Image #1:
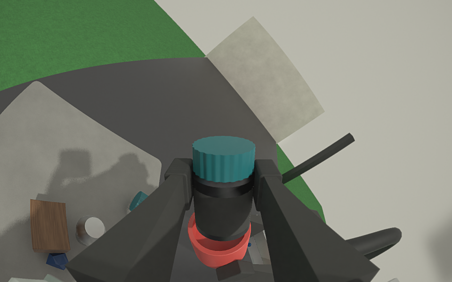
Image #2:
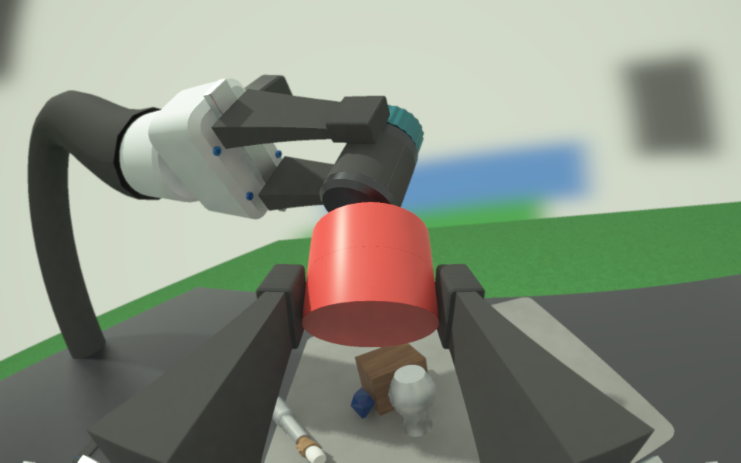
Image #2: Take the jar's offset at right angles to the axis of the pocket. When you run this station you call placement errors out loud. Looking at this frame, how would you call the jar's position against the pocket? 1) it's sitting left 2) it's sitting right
1
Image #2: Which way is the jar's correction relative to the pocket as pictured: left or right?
Right
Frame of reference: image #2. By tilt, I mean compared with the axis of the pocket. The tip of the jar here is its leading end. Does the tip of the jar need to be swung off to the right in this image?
Yes.
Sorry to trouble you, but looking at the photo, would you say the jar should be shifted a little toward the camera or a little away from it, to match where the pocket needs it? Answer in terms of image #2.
away
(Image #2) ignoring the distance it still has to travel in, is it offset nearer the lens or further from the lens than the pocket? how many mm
nearer the lens, 1.1 mm
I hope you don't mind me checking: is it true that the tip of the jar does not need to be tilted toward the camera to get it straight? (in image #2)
No
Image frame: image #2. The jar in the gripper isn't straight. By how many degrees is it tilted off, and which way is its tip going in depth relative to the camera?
7°, tip away from the camera
